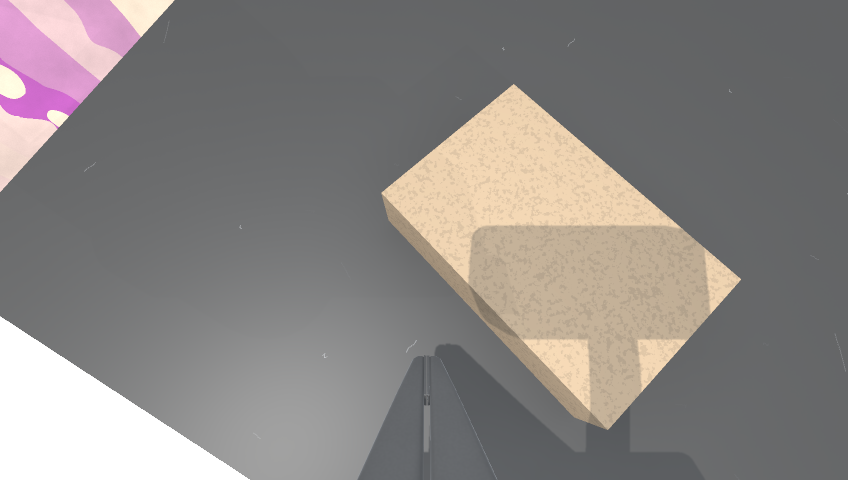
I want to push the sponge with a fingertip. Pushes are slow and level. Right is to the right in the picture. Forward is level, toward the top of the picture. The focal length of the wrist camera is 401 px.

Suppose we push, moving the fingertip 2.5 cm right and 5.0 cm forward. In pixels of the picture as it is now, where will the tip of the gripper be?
[494, 219]

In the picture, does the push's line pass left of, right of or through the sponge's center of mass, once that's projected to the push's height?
Left of it

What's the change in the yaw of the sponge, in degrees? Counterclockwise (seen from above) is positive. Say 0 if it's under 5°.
-21
